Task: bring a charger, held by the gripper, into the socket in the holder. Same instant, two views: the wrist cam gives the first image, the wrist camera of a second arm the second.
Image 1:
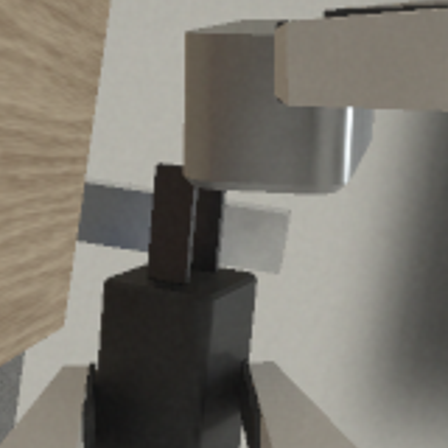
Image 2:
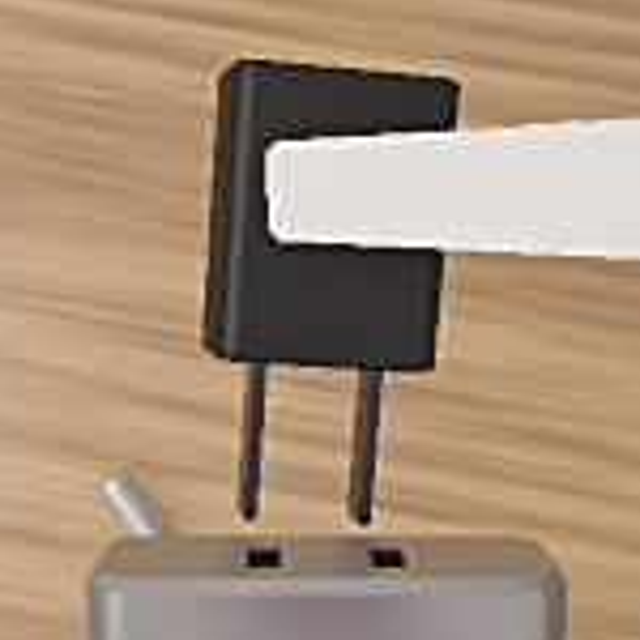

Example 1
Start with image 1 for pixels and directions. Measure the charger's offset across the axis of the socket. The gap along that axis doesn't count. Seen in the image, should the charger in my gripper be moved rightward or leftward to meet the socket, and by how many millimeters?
Rightward, 14.6 mm
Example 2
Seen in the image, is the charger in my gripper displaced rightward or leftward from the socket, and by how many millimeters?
Leftward, 14.6 mm
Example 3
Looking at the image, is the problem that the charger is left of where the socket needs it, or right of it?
It's left of it.
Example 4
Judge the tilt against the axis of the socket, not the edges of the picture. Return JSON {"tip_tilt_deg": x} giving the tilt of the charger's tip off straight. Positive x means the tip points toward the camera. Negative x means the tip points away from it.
{"tip_tilt_deg": -4}
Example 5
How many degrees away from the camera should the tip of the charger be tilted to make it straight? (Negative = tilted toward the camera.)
-4°
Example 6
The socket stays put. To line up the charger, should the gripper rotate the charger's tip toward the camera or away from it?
Rotate the tip 4° toward the camera.
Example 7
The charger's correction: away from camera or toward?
Toward the camera.
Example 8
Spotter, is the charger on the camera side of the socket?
No
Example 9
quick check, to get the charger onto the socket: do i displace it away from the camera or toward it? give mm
toward the camera, 5.0 mm
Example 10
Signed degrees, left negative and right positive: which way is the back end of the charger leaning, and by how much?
-4°
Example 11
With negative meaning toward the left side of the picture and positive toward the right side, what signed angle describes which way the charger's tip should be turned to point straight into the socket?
-4°
